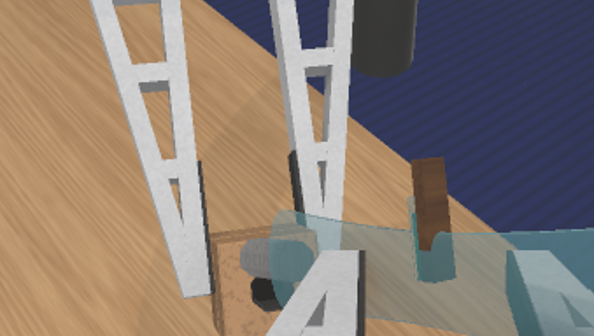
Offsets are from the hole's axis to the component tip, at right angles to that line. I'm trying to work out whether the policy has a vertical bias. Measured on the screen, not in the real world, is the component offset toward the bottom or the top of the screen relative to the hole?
Top

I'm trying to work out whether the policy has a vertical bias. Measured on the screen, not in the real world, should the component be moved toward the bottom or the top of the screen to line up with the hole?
Bottom

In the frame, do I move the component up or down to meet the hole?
down

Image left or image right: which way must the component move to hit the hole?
Image right

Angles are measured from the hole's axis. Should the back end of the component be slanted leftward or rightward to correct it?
It should be slanted leftward.

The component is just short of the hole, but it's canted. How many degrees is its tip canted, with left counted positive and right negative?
+20°

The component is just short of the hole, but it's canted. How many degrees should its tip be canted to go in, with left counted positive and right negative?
-20°
